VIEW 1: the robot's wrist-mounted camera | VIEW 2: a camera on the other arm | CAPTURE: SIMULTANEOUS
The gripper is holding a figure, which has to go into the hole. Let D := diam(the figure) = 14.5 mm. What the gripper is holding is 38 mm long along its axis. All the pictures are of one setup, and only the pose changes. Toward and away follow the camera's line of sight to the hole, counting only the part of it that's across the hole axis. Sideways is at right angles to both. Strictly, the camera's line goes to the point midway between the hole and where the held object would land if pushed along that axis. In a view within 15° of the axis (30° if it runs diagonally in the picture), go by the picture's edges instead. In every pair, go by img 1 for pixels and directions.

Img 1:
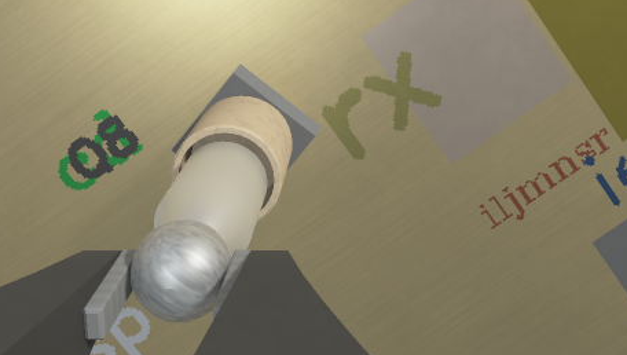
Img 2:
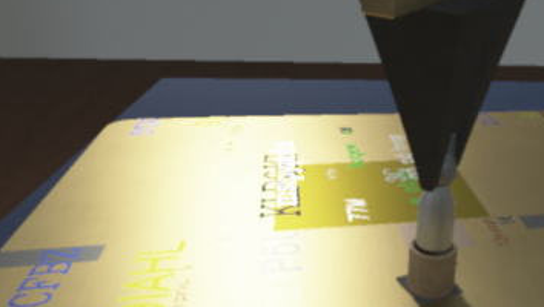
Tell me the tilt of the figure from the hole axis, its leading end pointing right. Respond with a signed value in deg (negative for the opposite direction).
0

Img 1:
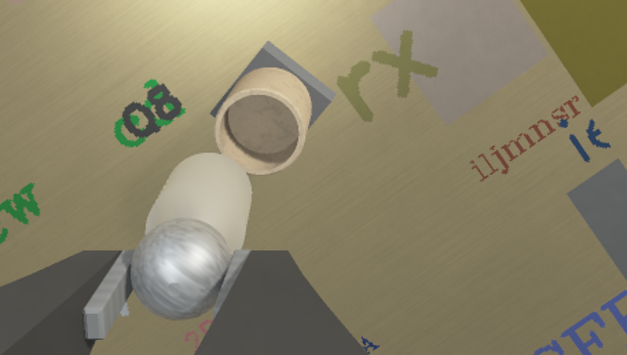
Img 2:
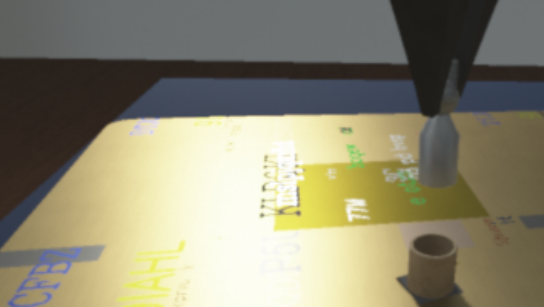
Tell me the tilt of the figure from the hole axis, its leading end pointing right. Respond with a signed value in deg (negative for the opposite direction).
-3

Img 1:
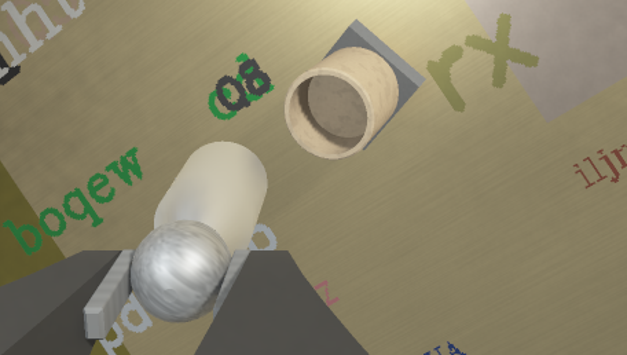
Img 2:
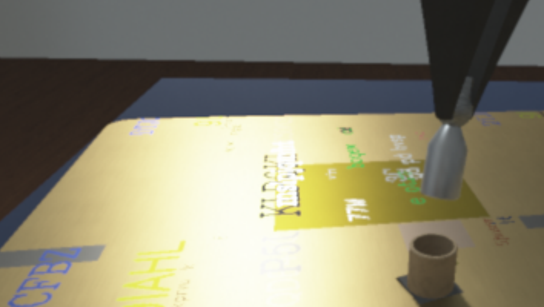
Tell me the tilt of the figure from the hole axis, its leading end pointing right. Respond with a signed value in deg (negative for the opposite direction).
-17

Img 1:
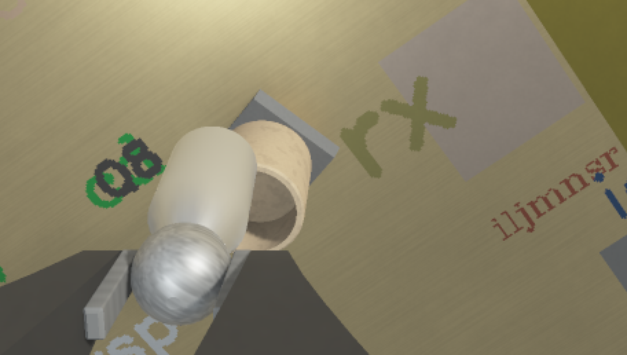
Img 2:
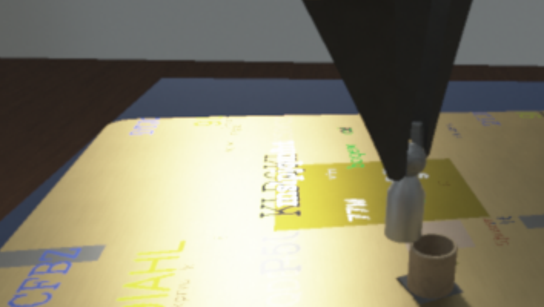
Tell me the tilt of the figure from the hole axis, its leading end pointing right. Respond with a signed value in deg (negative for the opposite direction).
-3

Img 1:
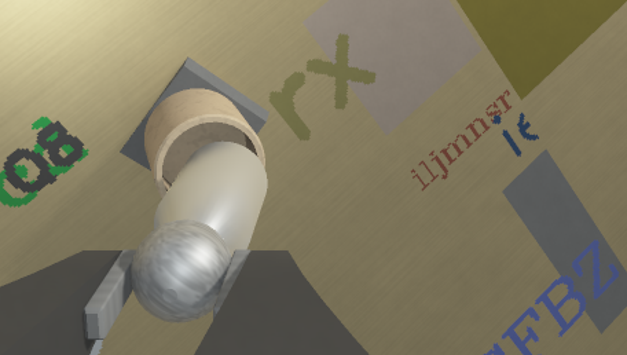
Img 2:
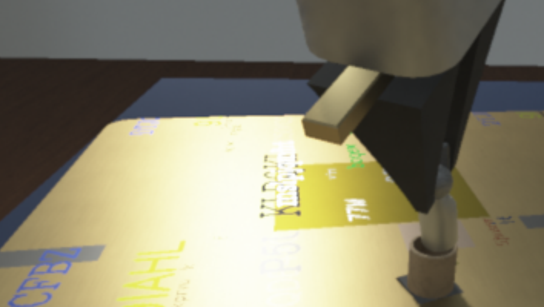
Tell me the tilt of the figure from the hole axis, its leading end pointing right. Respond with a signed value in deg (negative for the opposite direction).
19

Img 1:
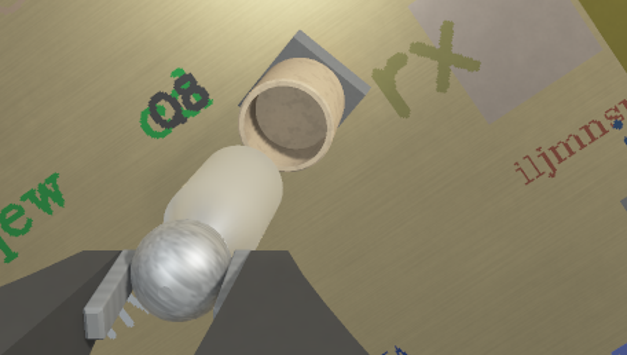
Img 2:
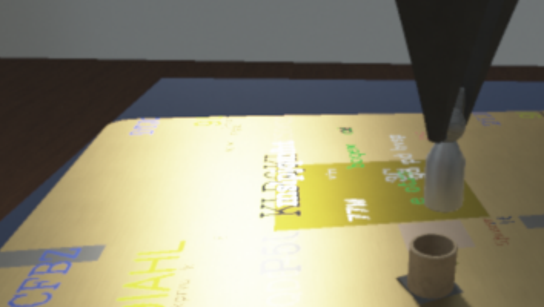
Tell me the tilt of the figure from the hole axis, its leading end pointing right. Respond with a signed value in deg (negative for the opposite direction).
1
